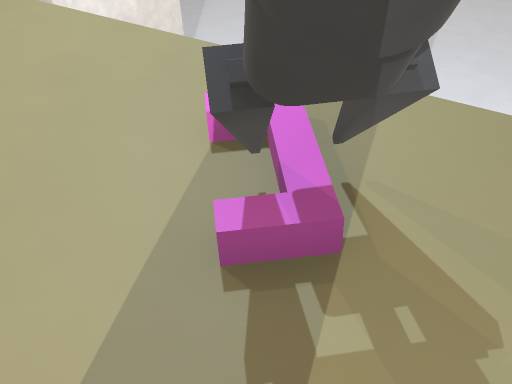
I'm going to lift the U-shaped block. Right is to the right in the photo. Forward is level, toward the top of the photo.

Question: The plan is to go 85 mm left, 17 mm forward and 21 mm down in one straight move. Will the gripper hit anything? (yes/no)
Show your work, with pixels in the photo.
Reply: Path of the gripper's tip: [296, 144] to [171, 160]
Height above the table: 24 mm to 3 mm
After 12 mm, a finger hits the U-shaped block at [314, 139].
Answer: yes
